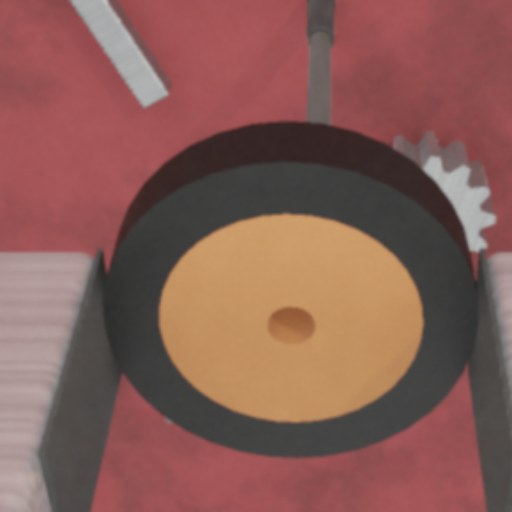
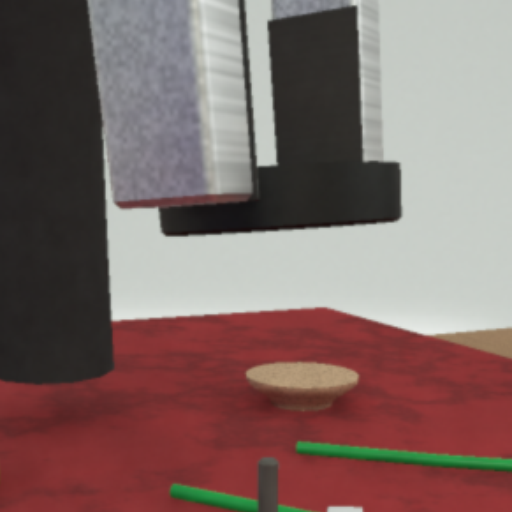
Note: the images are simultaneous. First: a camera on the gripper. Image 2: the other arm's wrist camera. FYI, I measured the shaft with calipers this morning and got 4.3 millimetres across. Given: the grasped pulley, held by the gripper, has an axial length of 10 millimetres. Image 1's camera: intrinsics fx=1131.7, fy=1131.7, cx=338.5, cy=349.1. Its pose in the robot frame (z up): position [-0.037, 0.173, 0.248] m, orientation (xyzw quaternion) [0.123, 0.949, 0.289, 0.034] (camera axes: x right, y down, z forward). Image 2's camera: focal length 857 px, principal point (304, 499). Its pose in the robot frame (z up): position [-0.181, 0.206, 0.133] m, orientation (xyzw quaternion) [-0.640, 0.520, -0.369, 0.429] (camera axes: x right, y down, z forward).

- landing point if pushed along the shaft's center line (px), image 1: (301, 135)
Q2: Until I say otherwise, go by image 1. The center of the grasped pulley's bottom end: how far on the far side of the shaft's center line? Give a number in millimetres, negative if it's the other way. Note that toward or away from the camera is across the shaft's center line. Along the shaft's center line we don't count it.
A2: -1
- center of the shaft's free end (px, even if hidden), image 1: (318, 140)
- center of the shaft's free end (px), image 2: (268, 459)
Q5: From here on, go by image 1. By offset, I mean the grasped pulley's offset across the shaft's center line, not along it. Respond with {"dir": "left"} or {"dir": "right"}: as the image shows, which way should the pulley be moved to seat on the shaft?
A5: {"dir": "right"}
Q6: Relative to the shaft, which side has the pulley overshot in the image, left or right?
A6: Left
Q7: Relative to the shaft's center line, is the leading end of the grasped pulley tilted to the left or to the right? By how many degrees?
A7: 0 degrees
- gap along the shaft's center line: 46 mm
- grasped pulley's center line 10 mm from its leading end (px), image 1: (291, 325)
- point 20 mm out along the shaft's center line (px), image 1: (317, 195)
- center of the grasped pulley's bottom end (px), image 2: (281, 228)
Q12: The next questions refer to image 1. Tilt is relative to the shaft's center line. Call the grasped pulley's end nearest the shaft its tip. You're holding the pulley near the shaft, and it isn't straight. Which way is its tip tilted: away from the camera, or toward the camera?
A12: toward
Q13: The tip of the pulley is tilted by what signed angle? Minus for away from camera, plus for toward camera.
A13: +6°
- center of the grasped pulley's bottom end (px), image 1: (293, 276)
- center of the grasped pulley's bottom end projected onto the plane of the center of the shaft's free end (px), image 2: (278, 456)
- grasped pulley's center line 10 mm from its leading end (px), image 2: (277, 172)
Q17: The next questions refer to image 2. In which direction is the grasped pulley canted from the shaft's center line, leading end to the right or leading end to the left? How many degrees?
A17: right, 5 degrees
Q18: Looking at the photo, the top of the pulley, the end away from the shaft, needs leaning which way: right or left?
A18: right
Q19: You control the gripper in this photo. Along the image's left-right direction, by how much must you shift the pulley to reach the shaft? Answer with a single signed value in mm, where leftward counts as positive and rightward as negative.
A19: +2 mm
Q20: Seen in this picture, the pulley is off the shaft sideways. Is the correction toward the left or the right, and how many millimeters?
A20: Toward the left, 2 mm
